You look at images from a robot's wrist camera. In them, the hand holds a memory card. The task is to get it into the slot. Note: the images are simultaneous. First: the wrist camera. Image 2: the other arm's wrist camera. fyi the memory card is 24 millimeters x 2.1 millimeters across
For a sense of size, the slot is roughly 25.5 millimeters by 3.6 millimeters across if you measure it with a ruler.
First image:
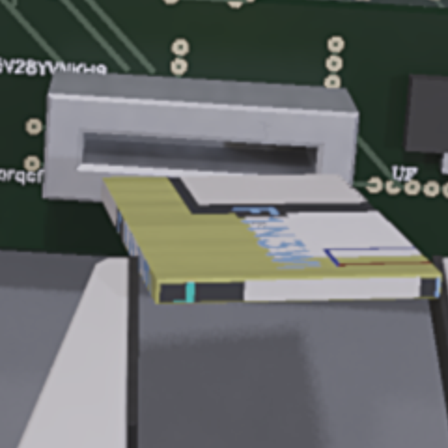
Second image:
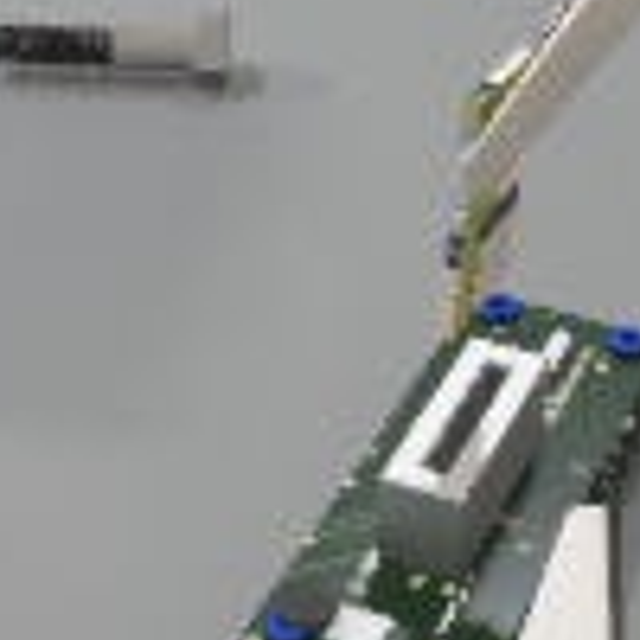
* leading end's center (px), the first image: [221, 185]
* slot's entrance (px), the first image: [199, 156]
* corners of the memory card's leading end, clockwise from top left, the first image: [101, 176], [338, 174], [337, 194], [100, 197]
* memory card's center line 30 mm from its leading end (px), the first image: [295, 282]
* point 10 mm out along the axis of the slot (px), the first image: [202, 179]
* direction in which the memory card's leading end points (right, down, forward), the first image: [-0.17, -0.23, 0.96]
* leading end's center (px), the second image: [471, 304]
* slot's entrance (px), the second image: [468, 414]
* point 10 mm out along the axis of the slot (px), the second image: [472, 353]
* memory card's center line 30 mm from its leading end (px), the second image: [501, 86]
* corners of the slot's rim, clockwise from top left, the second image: [489, 359], [513, 365], [446, 473], [420, 466]
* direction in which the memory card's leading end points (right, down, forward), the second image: [-0.14, 0.89, 0.44]
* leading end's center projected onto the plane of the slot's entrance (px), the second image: [464, 405]
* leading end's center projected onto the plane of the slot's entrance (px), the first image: [215, 147]

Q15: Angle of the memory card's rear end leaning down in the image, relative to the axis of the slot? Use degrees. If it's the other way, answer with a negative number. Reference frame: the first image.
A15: 1

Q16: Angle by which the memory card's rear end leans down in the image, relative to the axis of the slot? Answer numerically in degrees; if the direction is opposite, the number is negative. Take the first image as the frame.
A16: 1

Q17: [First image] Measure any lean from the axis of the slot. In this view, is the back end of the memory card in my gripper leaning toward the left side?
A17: No

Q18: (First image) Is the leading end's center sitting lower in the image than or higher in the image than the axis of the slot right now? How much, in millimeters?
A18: higher, 1 mm

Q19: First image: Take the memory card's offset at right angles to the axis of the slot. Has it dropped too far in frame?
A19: No

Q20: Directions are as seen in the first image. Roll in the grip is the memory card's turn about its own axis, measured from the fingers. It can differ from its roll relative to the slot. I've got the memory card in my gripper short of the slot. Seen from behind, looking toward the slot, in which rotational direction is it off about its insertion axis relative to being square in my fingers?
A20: Clockwise

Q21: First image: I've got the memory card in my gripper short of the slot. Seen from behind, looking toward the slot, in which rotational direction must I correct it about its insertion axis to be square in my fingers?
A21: Counter-clockwise

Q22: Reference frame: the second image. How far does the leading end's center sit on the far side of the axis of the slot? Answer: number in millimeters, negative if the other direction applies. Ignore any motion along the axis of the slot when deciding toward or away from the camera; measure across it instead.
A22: 2
